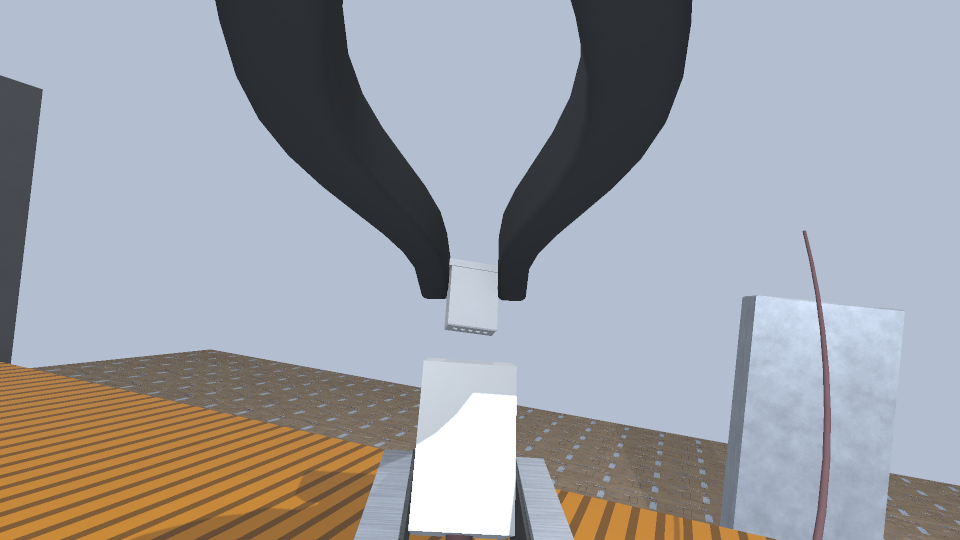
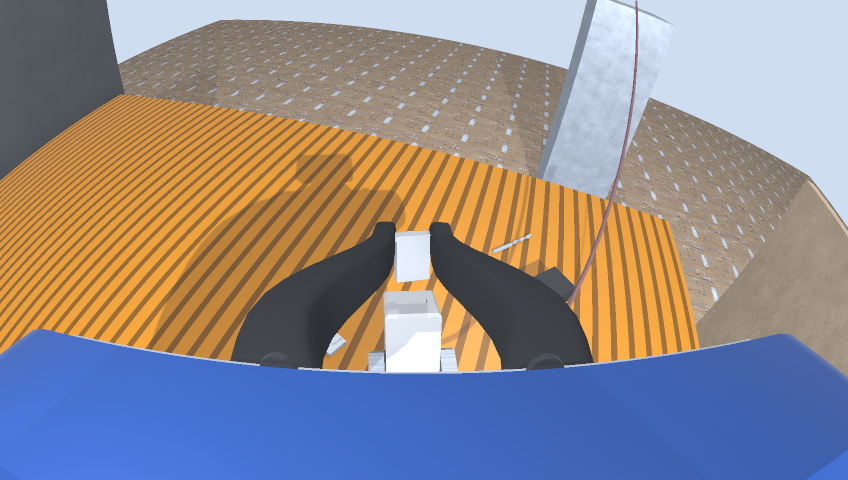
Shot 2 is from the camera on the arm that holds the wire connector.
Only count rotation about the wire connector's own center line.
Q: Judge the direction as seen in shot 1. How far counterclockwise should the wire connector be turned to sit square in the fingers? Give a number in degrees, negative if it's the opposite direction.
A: +16

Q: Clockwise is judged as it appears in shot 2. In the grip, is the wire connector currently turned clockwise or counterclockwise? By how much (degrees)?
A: counterclockwise, 16°

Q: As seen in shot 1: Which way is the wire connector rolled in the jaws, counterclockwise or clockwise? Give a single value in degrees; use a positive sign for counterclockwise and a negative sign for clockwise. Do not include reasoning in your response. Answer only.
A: -16
